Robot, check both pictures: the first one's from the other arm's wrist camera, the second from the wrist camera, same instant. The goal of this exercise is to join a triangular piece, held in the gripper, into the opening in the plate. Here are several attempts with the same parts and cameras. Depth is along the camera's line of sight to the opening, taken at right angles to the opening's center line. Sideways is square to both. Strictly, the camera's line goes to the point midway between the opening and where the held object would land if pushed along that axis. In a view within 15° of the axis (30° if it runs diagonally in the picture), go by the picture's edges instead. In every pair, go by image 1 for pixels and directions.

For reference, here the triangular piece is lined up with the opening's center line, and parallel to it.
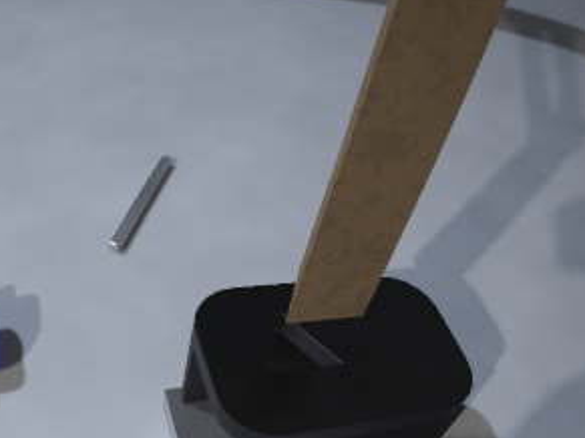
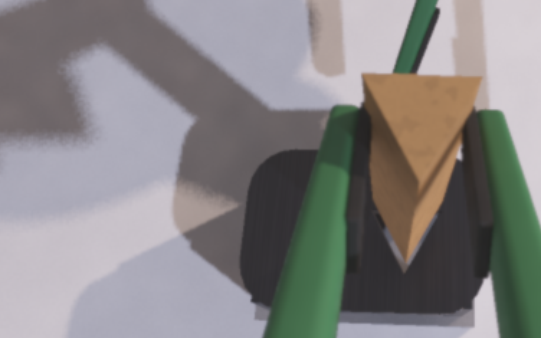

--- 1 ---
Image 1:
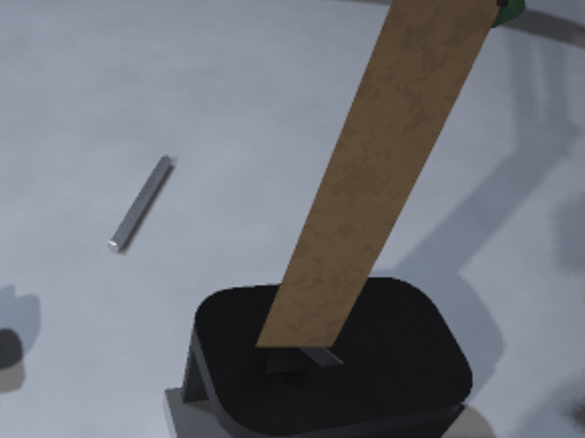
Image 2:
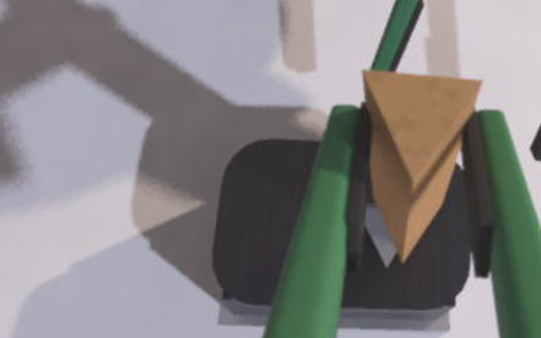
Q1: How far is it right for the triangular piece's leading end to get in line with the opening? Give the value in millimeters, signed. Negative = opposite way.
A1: 3.8
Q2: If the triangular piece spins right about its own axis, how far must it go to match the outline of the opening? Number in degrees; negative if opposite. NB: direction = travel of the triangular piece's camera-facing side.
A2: 4
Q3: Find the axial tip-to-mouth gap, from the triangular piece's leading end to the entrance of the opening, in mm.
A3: 7.6 mm
